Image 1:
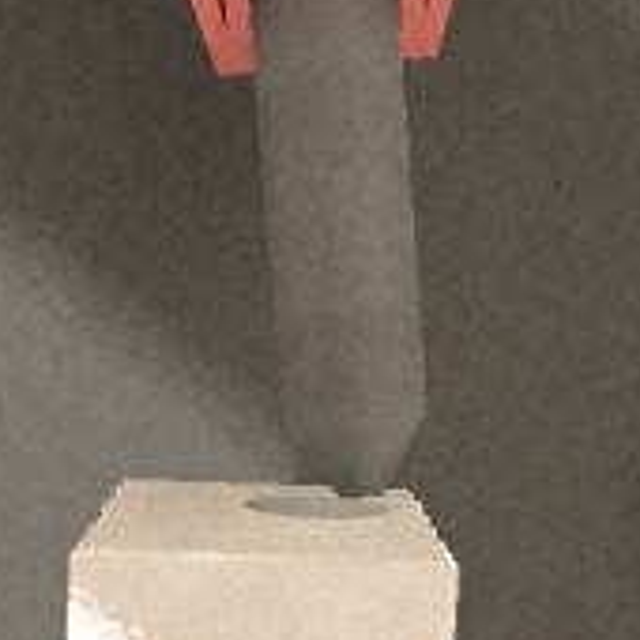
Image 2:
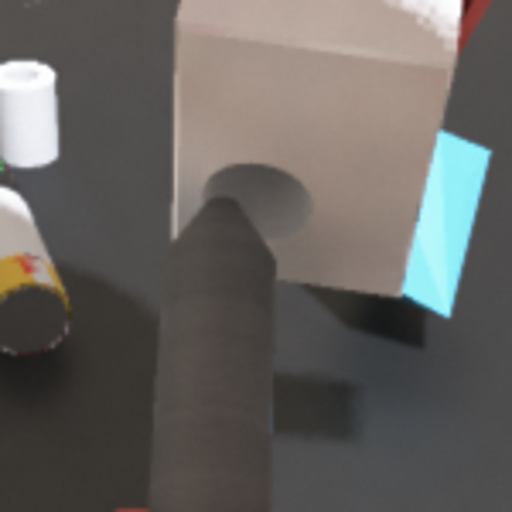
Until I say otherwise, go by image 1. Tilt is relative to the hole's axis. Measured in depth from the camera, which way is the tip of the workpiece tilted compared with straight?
Toward the camera
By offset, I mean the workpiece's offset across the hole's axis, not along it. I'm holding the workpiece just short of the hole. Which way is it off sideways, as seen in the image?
Right.
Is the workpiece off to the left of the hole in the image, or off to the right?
It's off to the right.
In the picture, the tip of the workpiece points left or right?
right
